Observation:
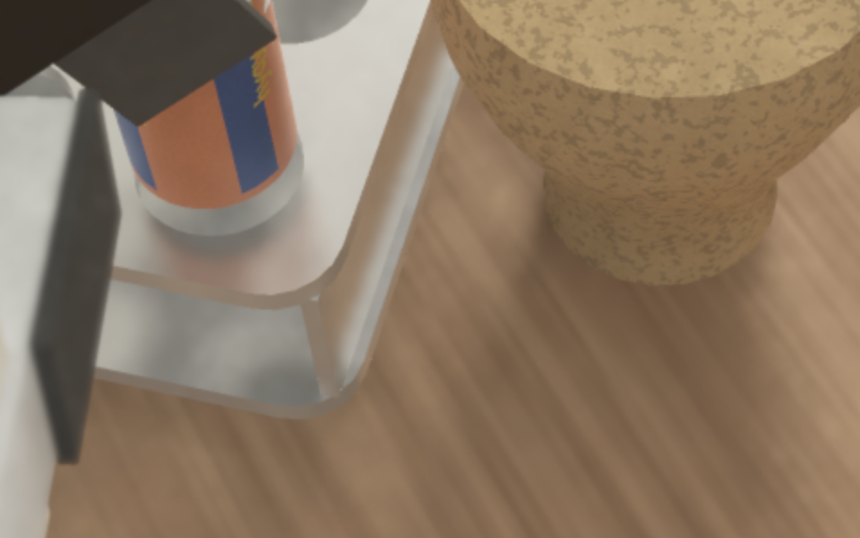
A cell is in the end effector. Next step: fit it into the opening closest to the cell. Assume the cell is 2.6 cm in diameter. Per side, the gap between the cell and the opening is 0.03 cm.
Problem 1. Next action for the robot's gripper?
It's lined up and straight, so push it straight in.
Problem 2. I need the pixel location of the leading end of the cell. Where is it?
(212, 140)
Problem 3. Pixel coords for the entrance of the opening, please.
(219, 164)
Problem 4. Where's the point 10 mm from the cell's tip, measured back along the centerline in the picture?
(202, 100)
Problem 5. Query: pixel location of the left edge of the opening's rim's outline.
(135, 185)
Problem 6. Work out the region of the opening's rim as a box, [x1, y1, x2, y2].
[134, 96, 303, 235]
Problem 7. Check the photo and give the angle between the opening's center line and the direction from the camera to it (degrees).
36°
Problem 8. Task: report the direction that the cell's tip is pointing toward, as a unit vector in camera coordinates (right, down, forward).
[0.04, 0.55, 0.83]
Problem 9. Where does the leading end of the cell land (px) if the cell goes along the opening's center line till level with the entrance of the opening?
(219, 165)
